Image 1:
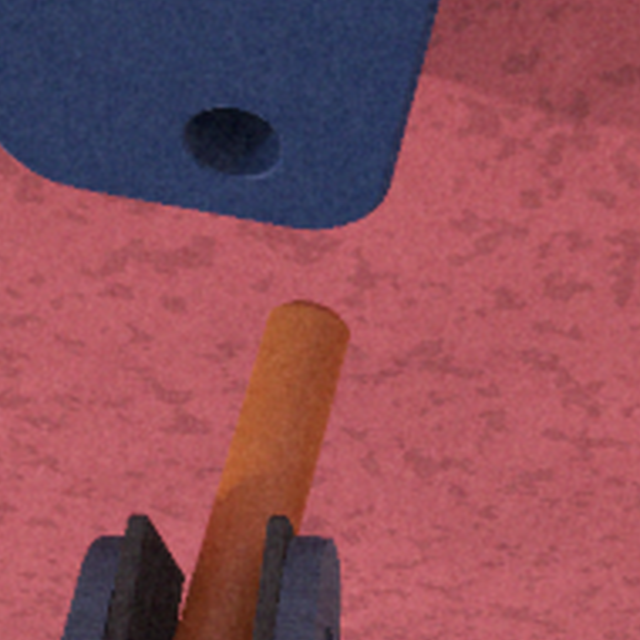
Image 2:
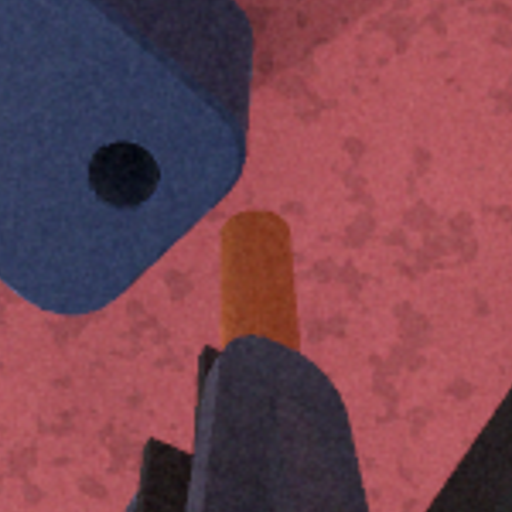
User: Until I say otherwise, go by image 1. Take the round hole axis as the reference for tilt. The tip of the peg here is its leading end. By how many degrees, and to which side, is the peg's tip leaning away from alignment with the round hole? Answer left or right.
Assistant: 6.7 degrees, right

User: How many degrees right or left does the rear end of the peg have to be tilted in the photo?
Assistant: 6.7° right.

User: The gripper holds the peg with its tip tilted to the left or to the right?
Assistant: The tip is tilted to the right.

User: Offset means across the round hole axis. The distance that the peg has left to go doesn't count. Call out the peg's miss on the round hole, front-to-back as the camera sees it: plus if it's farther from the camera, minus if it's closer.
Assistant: +13 mm

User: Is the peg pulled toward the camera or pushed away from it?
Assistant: pushed

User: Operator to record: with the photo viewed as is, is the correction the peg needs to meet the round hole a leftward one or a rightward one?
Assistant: Leftward

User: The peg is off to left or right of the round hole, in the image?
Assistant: Right

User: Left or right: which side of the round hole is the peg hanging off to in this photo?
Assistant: right

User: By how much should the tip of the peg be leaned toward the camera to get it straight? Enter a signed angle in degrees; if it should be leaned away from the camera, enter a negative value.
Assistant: -11.4°

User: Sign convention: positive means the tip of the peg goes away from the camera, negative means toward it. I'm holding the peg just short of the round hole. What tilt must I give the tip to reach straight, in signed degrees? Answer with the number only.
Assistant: 11.4
